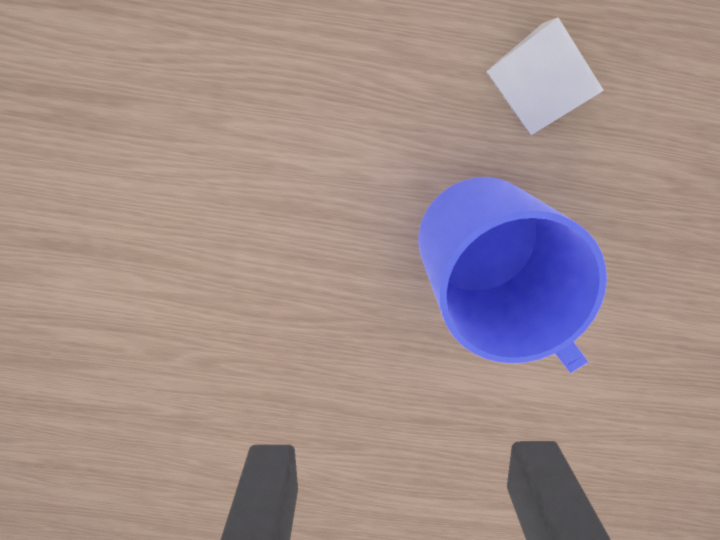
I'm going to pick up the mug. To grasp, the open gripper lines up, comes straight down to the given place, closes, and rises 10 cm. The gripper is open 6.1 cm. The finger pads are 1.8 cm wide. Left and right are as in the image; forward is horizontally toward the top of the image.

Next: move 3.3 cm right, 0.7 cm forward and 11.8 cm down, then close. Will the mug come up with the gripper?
Yes

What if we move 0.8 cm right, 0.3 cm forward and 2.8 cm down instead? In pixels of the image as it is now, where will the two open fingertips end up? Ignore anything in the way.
(330, 401) and (509, 398)

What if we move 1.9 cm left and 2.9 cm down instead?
(252, 405) and (427, 402)

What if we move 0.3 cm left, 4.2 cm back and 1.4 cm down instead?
(300, 533) and (475, 531)
